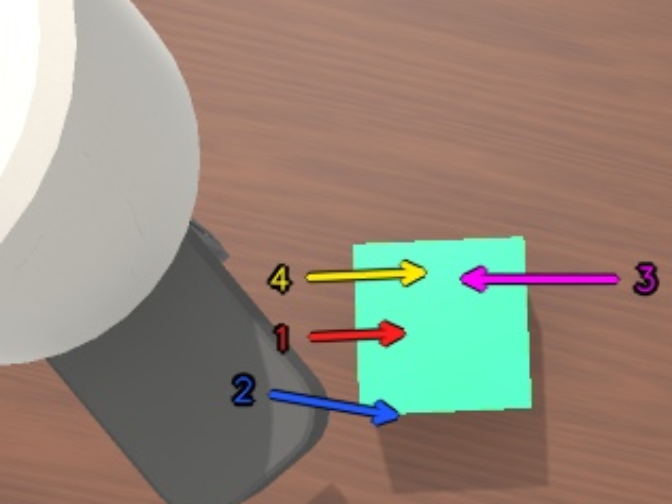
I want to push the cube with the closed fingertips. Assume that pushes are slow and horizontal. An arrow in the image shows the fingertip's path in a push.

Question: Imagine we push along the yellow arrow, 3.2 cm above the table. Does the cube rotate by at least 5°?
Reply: Yes.

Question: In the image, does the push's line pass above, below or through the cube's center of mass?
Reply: Above it

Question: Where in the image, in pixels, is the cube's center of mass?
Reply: (442, 330)

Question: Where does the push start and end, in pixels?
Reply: From (309, 277) to (421, 272)
